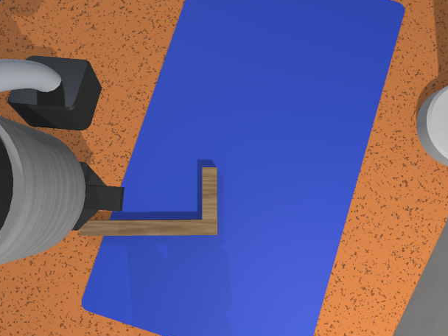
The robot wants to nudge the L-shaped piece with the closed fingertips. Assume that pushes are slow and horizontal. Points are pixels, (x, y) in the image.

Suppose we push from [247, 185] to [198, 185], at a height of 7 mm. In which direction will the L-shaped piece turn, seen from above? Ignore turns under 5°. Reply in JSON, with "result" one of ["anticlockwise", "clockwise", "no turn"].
{"result": "anticlockwise"}
